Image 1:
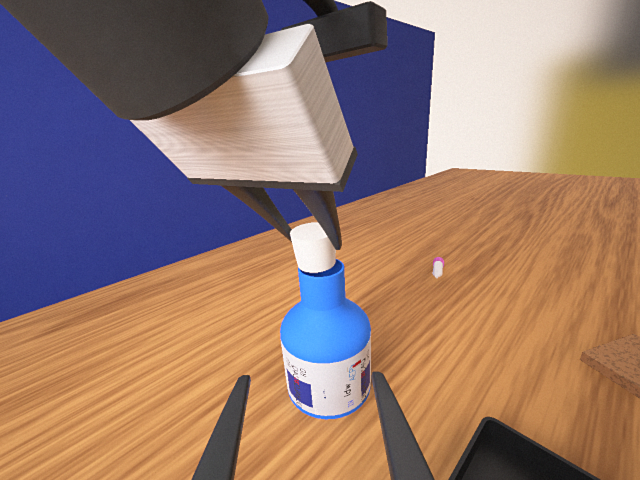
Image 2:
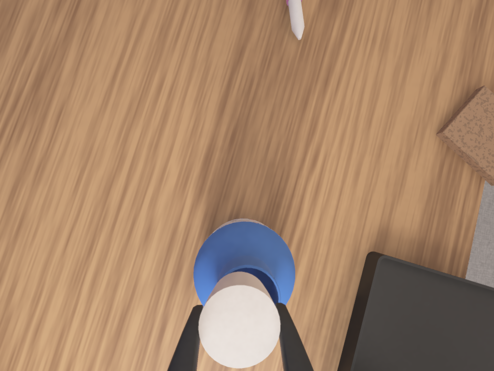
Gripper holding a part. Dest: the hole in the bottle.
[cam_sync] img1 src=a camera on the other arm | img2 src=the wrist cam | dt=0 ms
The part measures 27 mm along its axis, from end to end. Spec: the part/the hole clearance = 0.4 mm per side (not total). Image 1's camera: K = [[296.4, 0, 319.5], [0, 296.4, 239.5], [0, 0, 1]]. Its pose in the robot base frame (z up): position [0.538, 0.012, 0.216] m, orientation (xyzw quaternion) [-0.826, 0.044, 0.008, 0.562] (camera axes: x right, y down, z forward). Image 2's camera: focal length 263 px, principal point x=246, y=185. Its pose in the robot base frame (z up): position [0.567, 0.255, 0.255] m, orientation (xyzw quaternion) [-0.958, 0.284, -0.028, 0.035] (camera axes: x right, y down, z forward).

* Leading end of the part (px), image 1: x=316, y=262
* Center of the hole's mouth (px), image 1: x=321, y=266
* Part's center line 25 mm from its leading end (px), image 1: x=313, y=232
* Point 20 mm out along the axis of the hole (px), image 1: x=319, y=242
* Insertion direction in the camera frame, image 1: [0.06, 0.93, 0.37]
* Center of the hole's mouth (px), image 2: x=247, y=299
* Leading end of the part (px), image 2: x=239, y=300
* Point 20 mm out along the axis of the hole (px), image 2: x=248, y=315
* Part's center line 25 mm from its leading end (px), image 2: x=239, y=324
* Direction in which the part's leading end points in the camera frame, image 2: [-0.03, 0.03, 1.00]
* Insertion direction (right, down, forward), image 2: [-0.03, 0.08, 1.00]
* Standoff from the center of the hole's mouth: 2.1 mm
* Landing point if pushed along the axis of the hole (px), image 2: x=239, y=298
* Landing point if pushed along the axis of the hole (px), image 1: x=316, y=265
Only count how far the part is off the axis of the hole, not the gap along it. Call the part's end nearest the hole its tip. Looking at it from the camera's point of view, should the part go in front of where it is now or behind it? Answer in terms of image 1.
front
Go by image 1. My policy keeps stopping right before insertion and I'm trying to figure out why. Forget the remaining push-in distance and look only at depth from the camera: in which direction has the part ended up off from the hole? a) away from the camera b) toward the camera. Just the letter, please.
a
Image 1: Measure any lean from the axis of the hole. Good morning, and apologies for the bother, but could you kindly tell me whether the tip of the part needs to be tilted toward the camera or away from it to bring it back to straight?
Toward
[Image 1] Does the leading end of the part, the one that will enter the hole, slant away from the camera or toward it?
away
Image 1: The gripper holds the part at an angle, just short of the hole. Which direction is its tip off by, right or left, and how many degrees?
Right, 1.7 degrees
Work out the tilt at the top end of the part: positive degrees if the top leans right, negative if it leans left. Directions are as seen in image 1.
-1.7°
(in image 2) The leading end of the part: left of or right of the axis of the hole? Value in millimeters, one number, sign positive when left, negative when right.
4.1
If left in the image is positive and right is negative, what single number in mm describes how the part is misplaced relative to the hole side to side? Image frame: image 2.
+4.1 mm
